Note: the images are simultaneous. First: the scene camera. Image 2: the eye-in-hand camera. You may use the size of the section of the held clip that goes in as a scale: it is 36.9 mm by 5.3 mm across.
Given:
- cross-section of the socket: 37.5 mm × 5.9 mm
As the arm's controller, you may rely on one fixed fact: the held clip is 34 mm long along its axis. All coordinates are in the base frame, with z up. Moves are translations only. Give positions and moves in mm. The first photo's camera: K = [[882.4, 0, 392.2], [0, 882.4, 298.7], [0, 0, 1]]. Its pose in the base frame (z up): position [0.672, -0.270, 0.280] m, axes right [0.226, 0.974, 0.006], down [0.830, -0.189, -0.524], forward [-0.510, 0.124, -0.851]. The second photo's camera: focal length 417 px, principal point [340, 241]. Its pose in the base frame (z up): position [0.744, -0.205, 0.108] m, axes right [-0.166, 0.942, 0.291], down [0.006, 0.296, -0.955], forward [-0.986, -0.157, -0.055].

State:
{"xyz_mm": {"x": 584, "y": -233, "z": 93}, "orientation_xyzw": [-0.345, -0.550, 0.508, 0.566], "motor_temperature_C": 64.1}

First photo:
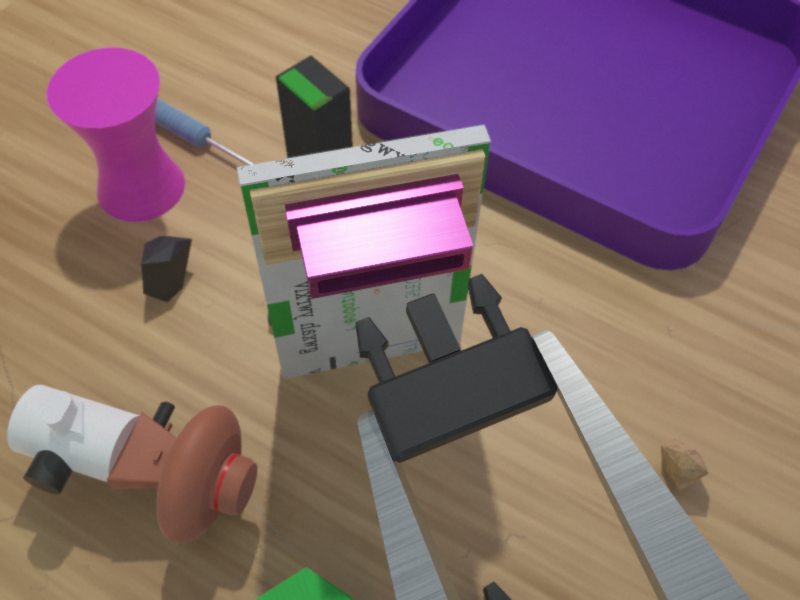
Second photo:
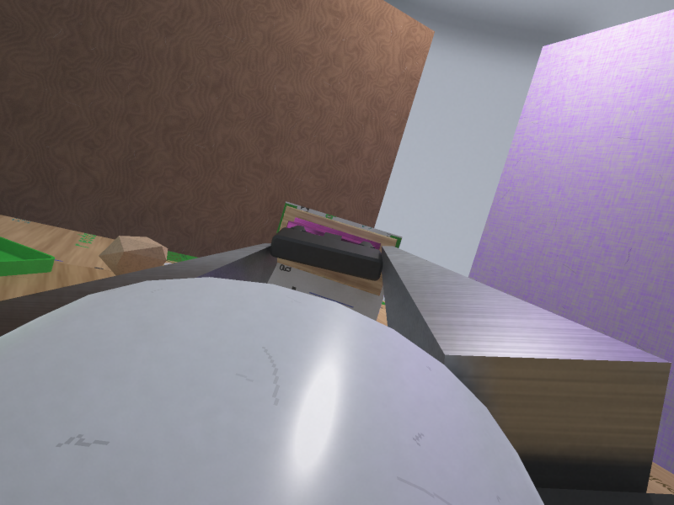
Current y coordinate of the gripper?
-233 mm
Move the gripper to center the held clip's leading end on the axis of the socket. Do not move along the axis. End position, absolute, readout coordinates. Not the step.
{"x": 584, "y": -237, "z": 90}
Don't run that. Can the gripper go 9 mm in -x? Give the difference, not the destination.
{"x": -9, "y": 0, "z": 0}
